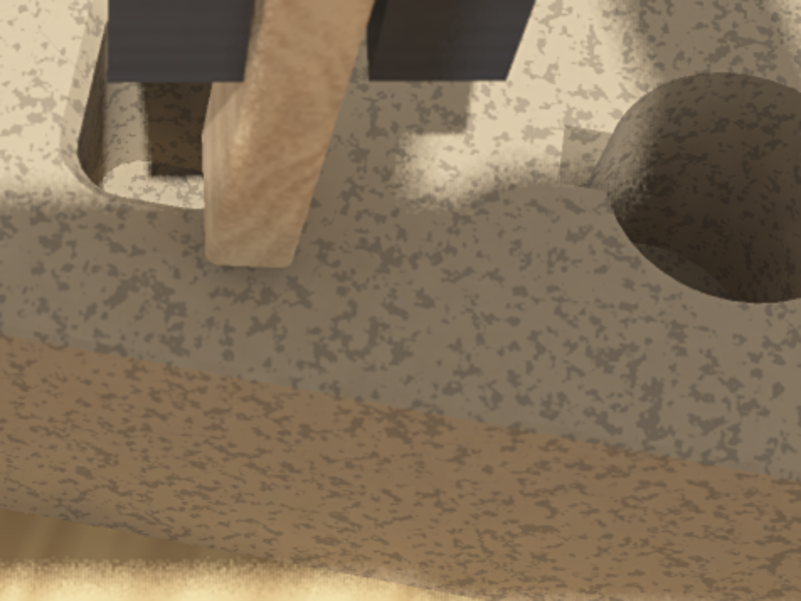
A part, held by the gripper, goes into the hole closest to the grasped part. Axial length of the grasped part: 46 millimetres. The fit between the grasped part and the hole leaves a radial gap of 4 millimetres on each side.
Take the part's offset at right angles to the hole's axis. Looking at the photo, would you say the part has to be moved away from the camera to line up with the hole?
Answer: Yes
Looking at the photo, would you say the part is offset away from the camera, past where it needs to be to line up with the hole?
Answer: No
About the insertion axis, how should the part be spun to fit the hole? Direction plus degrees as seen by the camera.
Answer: CW 11°
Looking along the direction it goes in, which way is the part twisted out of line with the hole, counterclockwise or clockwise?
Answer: It's twisted 11° counterclockwise out of line.
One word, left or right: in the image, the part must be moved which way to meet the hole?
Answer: left
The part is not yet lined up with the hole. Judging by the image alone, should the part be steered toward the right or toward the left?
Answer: Toward the left
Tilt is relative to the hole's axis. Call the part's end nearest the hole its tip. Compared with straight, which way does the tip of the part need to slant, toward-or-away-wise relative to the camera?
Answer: Away from the camera
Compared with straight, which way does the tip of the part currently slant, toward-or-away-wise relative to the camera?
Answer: Toward the camera
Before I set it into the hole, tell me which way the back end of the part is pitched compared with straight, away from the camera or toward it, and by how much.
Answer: Away from the camera by 4°
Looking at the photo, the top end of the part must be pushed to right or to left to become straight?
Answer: left
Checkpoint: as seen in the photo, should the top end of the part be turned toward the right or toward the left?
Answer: left
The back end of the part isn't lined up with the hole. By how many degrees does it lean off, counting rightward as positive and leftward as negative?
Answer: +2°
